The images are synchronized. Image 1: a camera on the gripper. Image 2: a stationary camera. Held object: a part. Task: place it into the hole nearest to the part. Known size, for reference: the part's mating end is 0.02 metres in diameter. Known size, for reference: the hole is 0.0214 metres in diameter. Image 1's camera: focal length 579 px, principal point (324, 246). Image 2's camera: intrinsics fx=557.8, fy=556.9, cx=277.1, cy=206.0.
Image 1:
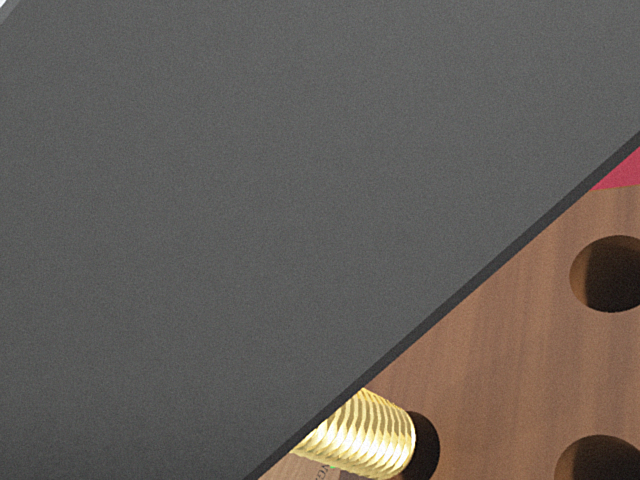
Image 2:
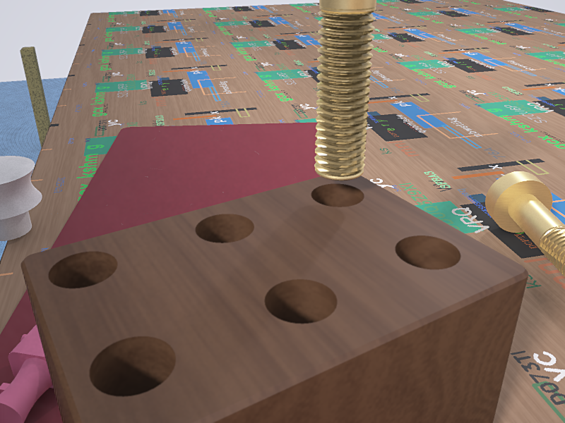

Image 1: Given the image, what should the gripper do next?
It's lined up and straight, so slide it straight in.
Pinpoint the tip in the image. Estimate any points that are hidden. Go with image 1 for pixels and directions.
(384, 441)
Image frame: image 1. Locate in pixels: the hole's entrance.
(404, 450)
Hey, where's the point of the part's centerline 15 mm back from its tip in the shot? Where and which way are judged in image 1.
(351, 427)
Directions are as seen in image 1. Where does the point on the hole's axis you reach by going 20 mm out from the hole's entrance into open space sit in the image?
(364, 433)
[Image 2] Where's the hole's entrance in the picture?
(337, 194)
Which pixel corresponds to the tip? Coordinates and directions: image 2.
(339, 170)
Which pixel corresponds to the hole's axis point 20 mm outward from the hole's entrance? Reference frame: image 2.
(339, 148)
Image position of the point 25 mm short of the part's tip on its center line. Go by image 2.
(342, 109)
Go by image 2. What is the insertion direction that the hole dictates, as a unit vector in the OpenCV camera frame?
[0.01, 0.89, 0.46]
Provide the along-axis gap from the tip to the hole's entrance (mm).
10.6
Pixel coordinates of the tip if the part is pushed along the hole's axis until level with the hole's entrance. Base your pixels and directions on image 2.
(338, 194)
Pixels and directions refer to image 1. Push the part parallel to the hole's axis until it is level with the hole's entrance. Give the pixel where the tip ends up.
(404, 449)
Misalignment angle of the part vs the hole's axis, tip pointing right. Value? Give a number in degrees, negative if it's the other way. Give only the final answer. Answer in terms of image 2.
0
